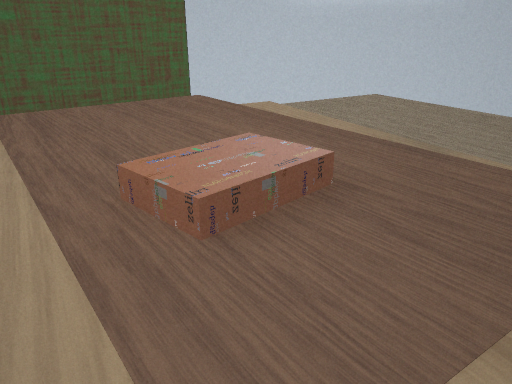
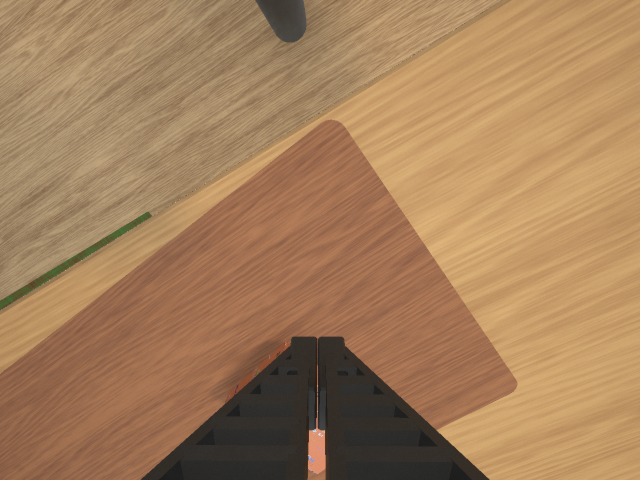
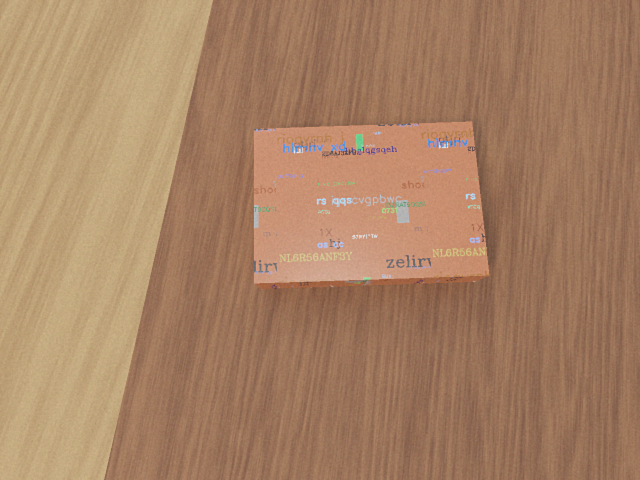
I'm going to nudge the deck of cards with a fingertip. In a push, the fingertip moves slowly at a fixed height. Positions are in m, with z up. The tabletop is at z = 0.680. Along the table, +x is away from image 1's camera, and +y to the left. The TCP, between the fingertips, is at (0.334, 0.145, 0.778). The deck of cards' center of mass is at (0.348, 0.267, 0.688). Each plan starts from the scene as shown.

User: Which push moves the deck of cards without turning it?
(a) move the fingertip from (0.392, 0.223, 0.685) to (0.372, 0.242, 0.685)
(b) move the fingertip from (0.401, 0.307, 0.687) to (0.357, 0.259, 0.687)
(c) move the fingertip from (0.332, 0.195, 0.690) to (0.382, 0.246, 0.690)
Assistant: (a)

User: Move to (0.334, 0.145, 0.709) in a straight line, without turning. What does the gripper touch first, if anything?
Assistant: Nothing

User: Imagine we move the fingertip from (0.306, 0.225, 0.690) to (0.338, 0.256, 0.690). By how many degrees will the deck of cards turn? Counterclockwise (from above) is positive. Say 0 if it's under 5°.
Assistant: 0

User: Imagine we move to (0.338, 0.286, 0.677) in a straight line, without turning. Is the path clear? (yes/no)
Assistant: no

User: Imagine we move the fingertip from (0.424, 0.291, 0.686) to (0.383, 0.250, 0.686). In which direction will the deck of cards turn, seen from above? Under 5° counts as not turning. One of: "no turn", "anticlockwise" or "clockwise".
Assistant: clockwise

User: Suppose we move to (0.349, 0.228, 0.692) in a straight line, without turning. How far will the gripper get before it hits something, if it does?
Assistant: About 0.115 m
